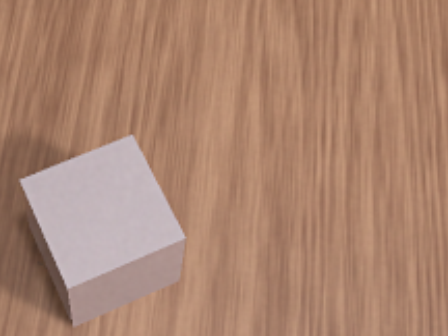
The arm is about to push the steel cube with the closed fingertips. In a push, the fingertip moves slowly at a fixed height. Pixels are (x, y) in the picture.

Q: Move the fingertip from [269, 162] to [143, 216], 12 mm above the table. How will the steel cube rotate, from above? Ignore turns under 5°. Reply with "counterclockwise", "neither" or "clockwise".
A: neither
